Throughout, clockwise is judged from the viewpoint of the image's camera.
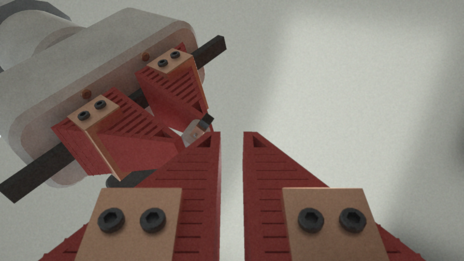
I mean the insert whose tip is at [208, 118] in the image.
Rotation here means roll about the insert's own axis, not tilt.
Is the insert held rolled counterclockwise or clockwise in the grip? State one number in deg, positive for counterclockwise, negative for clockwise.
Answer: +12
